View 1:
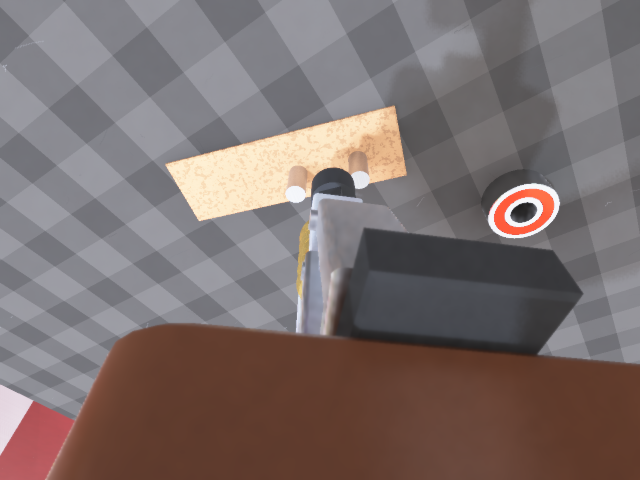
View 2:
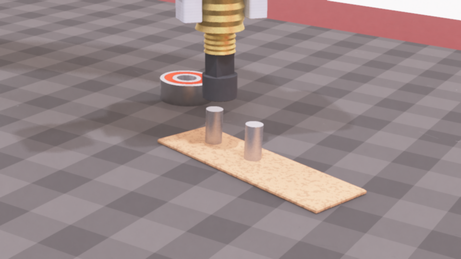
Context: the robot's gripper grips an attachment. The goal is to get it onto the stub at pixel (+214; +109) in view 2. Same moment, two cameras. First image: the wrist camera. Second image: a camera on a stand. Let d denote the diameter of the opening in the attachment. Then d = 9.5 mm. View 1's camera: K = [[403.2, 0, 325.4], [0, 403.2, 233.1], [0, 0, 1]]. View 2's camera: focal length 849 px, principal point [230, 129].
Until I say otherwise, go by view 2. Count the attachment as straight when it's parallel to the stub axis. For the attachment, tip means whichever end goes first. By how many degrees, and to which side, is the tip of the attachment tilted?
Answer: 2.3° to the right
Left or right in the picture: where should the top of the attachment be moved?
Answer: Right
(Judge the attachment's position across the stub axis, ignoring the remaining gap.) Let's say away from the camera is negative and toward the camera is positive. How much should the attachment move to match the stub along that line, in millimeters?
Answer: -11.6 mm
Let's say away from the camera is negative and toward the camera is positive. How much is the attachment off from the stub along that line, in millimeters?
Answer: +11.6 mm
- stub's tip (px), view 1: [359, 180]
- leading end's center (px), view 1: [332, 186]
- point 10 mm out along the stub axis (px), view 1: [360, 193]
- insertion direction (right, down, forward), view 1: [0.02, -0.63, 0.77]
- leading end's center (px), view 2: [219, 96]
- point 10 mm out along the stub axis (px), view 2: [215, 90]
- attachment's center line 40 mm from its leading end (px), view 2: [219, 17]
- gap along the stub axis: 10.4 mm
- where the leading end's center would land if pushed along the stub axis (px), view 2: [218, 116]
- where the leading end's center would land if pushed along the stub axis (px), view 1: [333, 172]
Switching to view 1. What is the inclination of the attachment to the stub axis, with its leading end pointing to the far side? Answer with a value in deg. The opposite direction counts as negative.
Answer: 1.7
